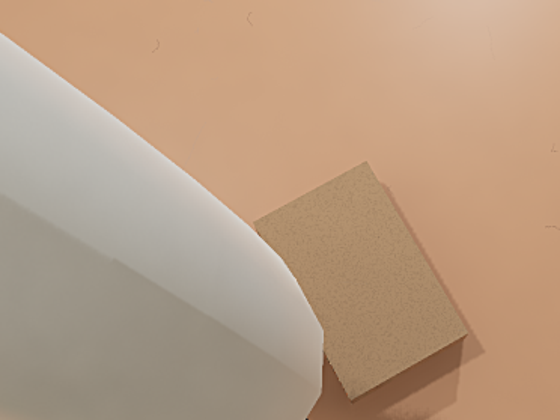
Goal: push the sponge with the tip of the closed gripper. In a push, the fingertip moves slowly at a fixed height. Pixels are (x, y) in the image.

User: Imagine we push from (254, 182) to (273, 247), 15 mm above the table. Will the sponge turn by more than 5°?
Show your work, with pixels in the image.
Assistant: In the image, it goes mostly down.
The center of mass is at (359, 282).
The push's line passes left of the center of mass.
Pushing down, left of the center of mass, turns it counterclockwise.
Answer: Yes.
